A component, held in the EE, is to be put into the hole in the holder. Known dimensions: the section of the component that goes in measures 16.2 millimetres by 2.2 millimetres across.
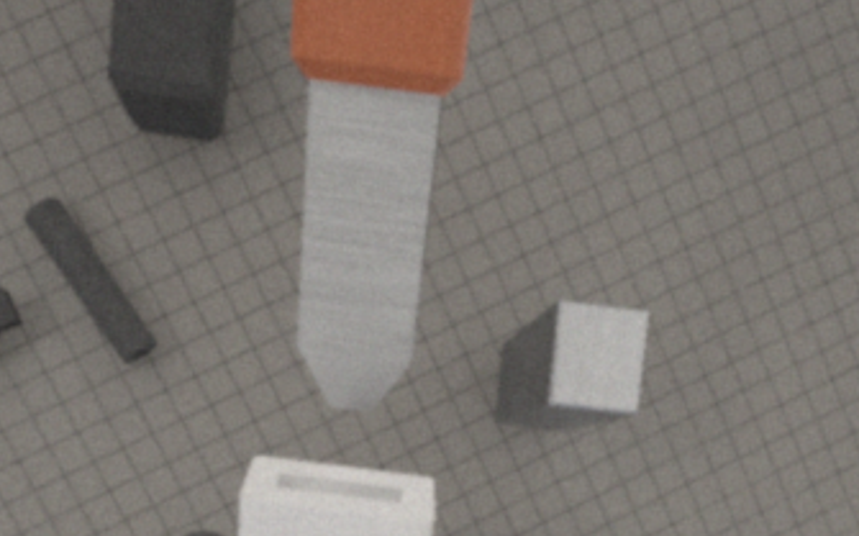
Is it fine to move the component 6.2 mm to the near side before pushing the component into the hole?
No. Tilt the component's back end 5 degrees to the near side, pivoting on its tip. Turn it 10 degrees counterclockwise, as seen from its back end. Then make that move, and push it straight in.
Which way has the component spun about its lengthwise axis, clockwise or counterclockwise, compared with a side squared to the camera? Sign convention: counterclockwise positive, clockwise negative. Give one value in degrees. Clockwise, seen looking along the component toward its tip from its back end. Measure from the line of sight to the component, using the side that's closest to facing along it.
-12
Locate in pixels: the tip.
(350, 408)
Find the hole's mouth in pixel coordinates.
(341, 487)
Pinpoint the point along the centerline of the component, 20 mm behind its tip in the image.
(362, 262)
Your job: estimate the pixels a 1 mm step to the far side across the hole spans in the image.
3.3
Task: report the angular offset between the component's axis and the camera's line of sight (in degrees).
72 degrees
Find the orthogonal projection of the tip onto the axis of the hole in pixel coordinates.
(346, 426)
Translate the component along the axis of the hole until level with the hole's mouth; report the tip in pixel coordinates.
(345, 468)
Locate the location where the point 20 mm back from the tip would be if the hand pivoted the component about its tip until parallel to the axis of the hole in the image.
(364, 266)
